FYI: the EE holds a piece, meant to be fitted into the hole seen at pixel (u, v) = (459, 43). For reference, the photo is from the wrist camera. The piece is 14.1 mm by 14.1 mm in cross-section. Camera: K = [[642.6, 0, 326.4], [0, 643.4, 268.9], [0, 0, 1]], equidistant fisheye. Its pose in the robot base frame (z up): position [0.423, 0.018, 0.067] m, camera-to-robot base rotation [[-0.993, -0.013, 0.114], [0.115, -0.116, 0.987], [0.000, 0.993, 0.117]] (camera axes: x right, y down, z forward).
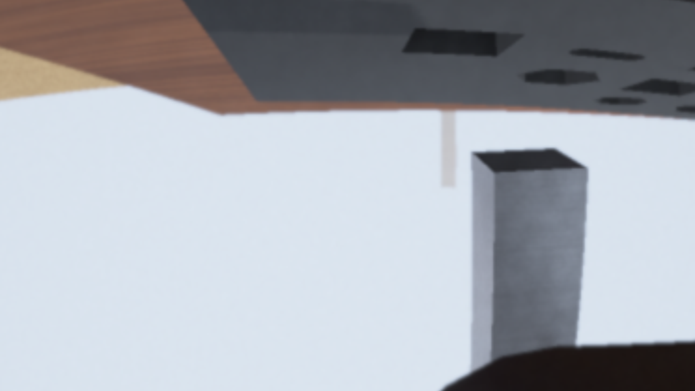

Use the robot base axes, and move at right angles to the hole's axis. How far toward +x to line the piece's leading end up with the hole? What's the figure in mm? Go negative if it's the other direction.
9.8

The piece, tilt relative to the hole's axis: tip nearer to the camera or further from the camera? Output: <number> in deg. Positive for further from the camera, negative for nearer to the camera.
-16

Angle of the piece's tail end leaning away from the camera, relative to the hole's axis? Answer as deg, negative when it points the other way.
16

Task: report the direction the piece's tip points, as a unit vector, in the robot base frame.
[0.05, -0.27, -0.96]

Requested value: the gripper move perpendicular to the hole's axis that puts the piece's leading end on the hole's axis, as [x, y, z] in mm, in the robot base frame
[9.8, 1.6, 0.0]

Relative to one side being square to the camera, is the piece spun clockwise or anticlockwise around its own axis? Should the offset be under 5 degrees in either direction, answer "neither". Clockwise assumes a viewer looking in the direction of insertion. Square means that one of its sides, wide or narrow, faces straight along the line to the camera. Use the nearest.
Clockwise

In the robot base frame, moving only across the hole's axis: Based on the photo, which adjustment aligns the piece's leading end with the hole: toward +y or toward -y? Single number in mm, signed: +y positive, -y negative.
1.6

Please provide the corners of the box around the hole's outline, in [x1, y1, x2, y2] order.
[400, 28, 526, 56]

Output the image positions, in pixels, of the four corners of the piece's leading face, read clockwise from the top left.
[470, 151], [554, 147], [588, 168], [493, 172]

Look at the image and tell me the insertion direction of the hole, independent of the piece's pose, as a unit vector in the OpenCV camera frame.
[0.00, -0.99, -0.12]

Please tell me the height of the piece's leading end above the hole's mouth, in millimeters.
17.6 mm

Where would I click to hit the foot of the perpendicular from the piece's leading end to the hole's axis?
[461, 158]

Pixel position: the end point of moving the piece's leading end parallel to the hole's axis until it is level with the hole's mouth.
[525, 43]

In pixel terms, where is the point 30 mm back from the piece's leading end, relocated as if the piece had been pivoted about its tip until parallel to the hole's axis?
[520, 357]

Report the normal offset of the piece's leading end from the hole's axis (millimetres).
9.9 mm
